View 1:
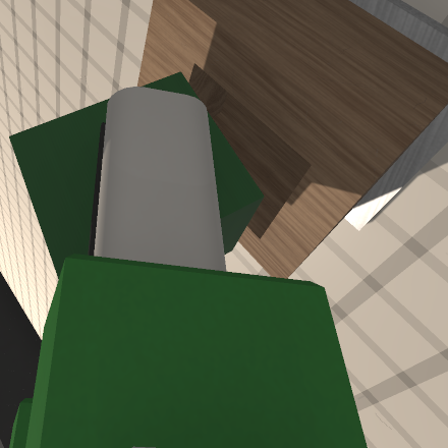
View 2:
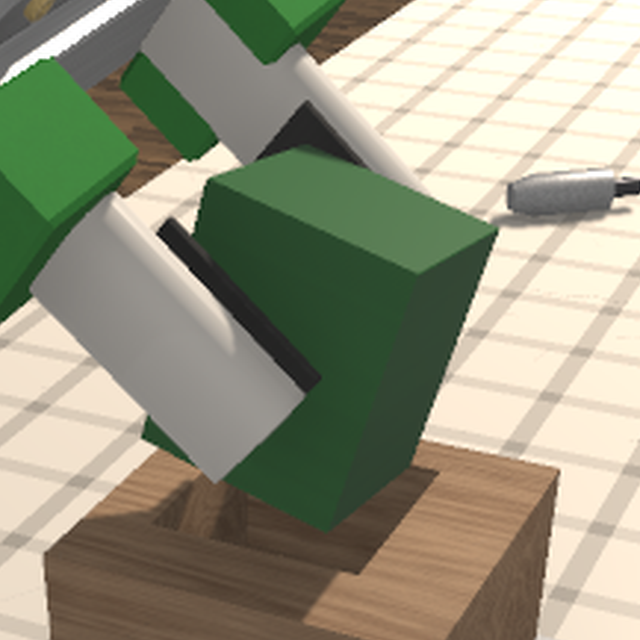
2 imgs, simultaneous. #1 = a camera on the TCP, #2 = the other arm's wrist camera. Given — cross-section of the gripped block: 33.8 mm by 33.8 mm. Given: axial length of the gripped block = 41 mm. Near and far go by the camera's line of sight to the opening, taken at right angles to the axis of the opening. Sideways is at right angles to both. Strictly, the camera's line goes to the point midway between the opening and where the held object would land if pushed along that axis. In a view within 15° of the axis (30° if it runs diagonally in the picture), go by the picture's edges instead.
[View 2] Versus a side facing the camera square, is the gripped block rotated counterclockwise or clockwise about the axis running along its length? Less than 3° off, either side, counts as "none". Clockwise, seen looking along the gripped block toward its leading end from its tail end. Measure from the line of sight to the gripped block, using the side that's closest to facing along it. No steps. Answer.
Clockwise
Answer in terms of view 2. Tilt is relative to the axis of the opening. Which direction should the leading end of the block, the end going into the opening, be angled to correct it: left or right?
right
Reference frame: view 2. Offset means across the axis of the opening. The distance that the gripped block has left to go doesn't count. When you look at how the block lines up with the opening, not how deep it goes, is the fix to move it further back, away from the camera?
Yes
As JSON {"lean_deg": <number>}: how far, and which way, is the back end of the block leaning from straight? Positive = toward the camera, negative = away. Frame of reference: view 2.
{"lean_deg": -2}
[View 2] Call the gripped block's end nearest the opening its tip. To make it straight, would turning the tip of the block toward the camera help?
No
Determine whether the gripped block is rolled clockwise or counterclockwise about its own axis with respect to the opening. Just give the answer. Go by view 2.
Clockwise
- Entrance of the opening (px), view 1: (228,153)
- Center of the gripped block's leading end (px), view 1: (207,163)
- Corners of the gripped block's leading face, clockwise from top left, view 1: (181,71), (264,196), (232,250), (169,141)
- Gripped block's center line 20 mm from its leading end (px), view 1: (133,197)
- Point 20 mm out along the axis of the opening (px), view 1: (173,194)
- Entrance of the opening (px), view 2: (298,497)
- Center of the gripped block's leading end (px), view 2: (279,453)
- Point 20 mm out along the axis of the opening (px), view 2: (301,386)
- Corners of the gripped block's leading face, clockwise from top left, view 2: (140,439), (238,383), (409,467), (326,534)
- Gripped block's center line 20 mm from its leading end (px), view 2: (316,338)
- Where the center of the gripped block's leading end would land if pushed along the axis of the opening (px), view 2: (278,512)
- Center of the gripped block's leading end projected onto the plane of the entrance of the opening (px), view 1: (236,142)
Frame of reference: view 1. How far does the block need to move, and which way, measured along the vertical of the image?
1.0 mm toward the bottom
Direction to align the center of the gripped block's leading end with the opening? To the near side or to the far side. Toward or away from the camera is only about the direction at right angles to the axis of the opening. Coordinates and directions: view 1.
Far side
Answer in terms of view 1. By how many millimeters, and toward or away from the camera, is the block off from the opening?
6.1 mm toward the camera.
